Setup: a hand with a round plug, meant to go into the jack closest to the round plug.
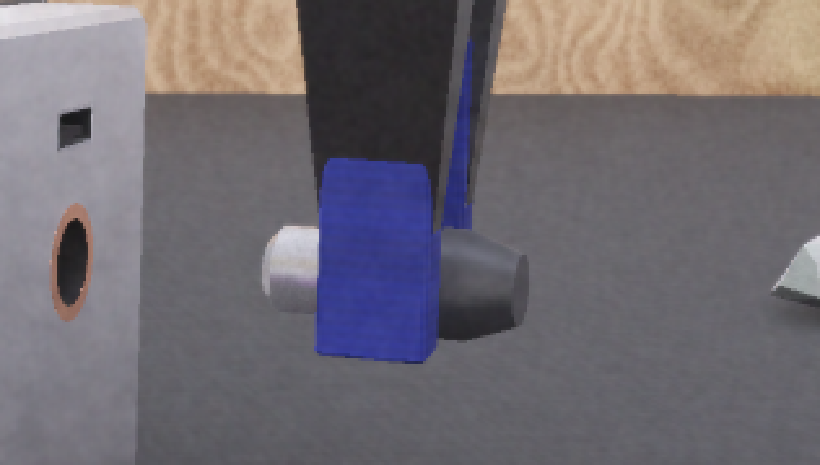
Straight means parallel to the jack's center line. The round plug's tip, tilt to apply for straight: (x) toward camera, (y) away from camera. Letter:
x
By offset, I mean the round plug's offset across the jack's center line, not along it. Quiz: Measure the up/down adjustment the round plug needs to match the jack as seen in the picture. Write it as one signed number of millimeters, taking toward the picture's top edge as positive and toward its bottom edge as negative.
-1.6 mm
